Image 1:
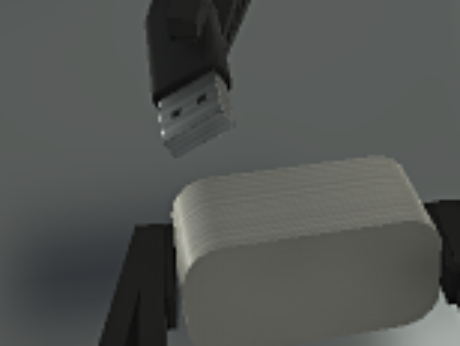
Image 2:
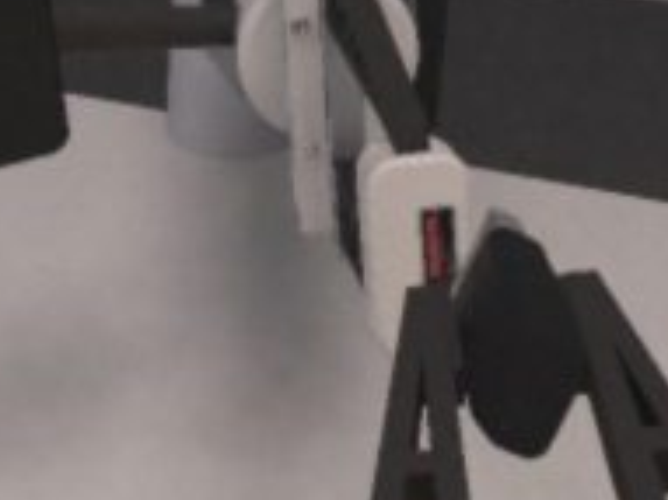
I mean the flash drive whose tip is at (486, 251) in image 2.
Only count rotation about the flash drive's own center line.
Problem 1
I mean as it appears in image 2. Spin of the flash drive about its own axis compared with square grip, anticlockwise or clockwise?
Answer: Clockwise
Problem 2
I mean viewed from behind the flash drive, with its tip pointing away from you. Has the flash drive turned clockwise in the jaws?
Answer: Yes
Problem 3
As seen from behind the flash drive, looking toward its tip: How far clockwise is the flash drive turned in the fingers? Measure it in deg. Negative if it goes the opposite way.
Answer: +30
